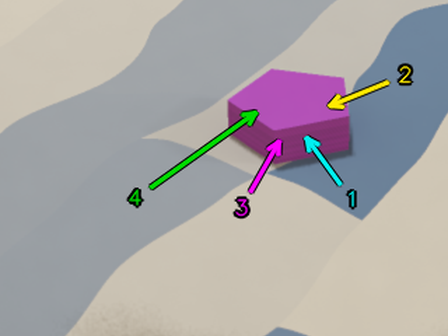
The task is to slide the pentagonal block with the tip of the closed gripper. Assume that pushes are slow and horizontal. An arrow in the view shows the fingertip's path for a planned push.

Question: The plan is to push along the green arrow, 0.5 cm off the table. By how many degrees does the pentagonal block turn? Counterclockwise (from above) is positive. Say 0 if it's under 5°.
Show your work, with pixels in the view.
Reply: The push goes from (151, 187) to (255, 112).
In the view, it goes mostly right.
The center of mass is at (293, 114).
The push's line passes above the center of mass.
Pushing right, above the center of mass, turns it clockwise.
Answer: -19
